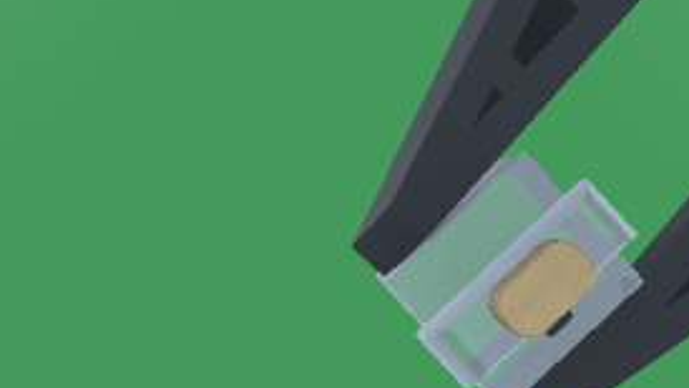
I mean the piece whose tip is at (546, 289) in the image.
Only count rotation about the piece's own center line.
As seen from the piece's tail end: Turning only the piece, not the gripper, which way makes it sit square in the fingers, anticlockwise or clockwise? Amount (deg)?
clockwise, 5 degrees

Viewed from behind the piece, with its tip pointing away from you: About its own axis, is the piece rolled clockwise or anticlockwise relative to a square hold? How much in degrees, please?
anticlockwise, 5 degrees

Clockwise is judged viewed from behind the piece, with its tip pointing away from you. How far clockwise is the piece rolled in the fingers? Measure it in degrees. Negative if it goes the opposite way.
-5

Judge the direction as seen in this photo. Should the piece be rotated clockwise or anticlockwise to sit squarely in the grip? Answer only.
anticlockwise
